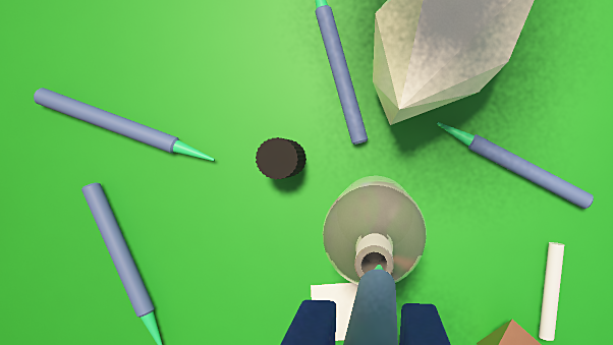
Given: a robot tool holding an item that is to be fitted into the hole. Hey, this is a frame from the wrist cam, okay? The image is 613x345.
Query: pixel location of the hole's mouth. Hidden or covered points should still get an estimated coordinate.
(374, 265)
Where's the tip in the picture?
(379, 266)
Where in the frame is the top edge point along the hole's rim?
(374, 252)
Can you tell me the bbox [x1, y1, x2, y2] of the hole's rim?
[361, 252, 387, 277]
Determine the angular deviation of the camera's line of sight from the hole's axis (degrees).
13
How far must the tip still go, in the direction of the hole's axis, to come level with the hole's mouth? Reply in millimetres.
Can't tell exactly from nearly end-on: roughly 0 to 13 mm. A side view would help.
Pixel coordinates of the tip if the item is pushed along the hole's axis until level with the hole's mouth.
(379, 265)
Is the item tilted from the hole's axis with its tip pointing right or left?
Right
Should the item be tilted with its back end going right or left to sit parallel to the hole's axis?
Right
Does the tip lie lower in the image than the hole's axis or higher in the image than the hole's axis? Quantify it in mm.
0 mm
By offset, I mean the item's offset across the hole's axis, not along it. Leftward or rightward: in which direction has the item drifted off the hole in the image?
Rightward
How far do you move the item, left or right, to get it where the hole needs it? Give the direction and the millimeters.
1 mm left
